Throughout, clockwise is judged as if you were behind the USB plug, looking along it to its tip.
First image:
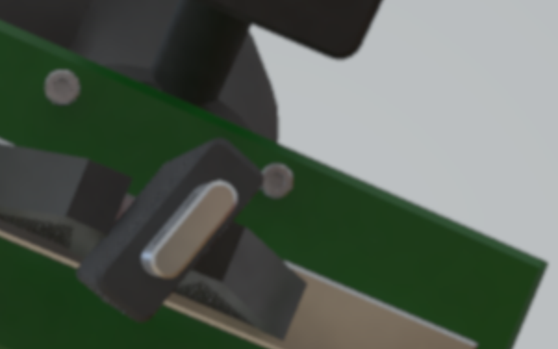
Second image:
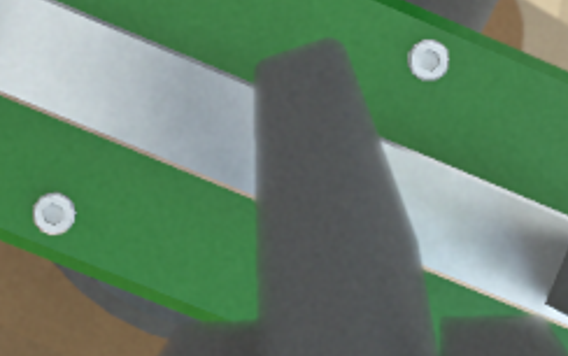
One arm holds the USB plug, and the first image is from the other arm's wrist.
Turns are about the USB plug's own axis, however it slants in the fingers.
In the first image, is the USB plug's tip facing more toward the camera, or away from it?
Toward

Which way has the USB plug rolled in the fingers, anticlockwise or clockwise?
Anticlockwise

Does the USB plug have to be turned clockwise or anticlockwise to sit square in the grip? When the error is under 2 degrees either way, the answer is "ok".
Clockwise
